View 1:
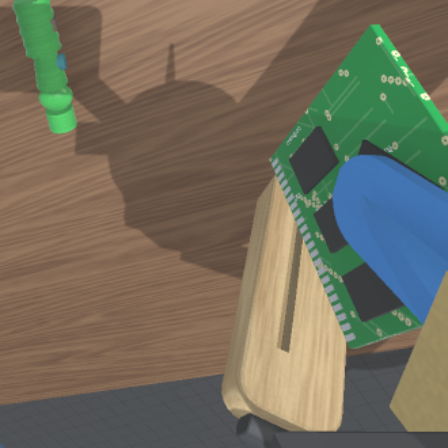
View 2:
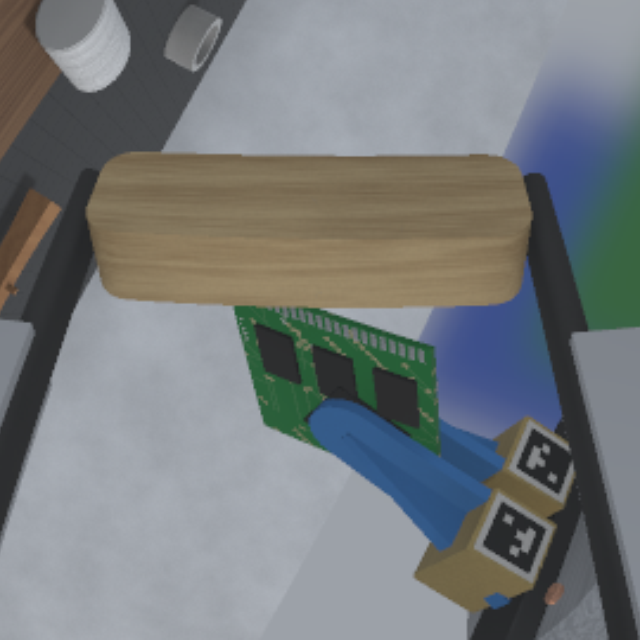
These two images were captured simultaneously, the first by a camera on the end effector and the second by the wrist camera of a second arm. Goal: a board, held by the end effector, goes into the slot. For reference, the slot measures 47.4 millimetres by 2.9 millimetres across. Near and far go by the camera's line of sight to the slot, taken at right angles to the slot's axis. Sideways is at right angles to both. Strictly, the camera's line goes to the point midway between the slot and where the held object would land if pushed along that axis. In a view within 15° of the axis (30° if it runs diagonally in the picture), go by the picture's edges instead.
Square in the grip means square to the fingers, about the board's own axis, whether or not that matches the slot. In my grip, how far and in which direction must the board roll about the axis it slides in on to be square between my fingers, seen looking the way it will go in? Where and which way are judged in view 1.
4.9° clockwise

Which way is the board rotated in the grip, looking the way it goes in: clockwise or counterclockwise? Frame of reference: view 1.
counterclockwise

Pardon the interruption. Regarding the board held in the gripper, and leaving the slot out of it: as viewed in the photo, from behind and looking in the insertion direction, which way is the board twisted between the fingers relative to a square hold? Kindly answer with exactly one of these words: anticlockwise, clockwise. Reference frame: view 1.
anticlockwise

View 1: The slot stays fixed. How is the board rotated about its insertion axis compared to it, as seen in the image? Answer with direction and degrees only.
counterclockwise 29.7 degrees

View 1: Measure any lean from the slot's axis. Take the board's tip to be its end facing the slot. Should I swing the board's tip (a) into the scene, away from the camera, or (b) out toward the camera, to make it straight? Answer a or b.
b

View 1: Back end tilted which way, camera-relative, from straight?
Toward the camera.

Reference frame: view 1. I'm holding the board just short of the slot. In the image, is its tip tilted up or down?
Up

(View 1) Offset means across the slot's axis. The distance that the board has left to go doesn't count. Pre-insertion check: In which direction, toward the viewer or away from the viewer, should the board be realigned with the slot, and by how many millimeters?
Away from the viewer, 5.5 mm

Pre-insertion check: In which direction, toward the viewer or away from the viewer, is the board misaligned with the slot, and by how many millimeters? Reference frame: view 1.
Toward the viewer, 5.5 mm

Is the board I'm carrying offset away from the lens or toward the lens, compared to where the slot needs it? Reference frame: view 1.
It's offset toward the lens.
